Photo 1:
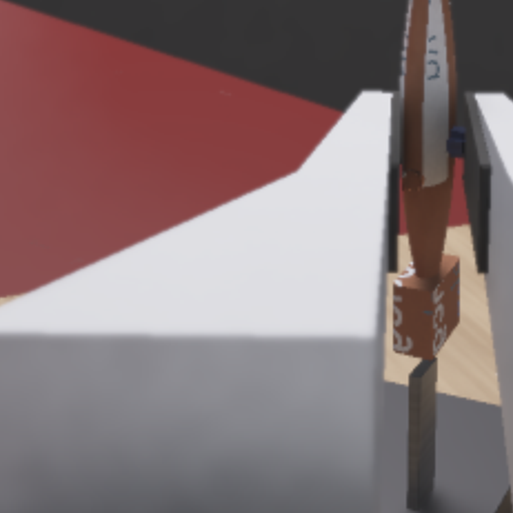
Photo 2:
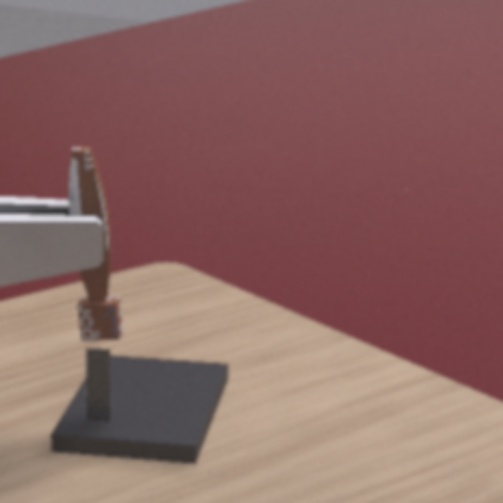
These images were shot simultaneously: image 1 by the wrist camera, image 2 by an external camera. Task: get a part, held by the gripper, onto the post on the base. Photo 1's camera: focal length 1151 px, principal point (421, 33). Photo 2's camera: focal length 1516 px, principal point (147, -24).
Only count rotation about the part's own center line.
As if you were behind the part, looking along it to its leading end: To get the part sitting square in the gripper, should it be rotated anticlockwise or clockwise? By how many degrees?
anticlockwise, 23°
